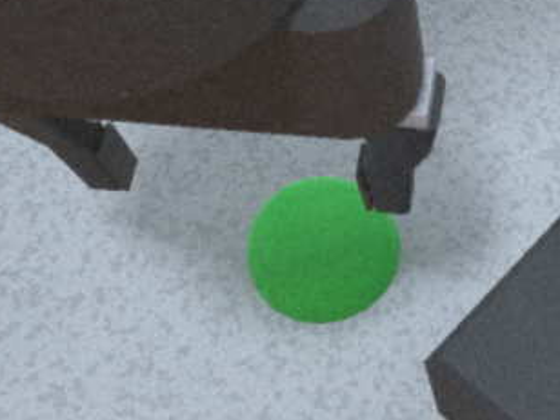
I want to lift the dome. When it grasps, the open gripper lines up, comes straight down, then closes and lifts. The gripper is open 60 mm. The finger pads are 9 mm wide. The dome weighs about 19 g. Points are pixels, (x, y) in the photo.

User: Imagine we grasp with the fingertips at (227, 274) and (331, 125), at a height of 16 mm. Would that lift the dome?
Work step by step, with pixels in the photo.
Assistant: Way in: clear.
The fingers overlap it by 6 mm from their tips.
They meet a corner or a slope.
That's too steep for friction to hold.
Answer: No
